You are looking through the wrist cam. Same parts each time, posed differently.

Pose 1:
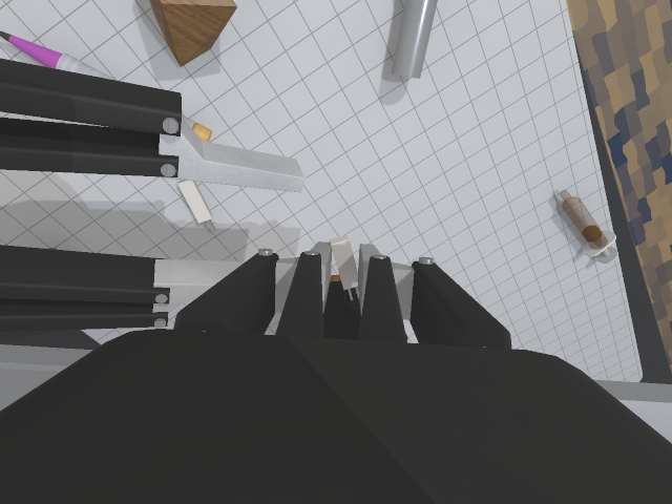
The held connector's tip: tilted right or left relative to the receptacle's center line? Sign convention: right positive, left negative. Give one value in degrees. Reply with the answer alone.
15.1

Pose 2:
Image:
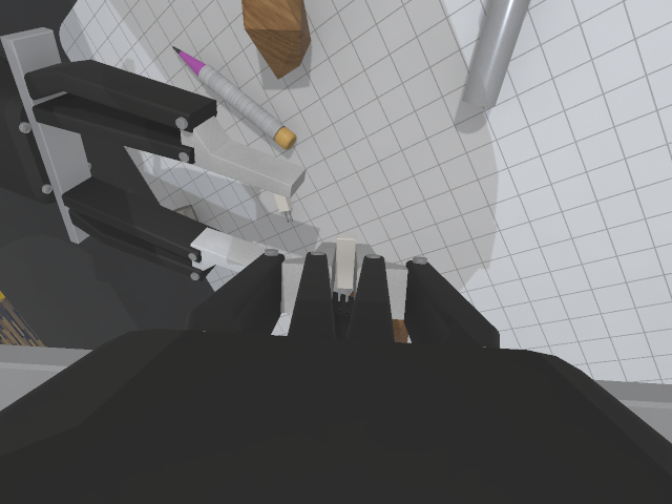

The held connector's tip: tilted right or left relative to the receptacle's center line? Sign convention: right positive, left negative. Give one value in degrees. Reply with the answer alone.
-0.2
